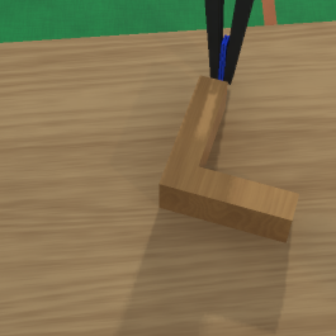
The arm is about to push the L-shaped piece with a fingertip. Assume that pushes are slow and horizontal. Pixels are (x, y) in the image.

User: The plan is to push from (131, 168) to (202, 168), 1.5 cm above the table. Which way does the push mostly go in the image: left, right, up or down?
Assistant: right

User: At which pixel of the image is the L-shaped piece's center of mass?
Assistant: (213, 168)

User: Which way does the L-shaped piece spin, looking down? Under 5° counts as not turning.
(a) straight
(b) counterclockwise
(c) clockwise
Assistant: a
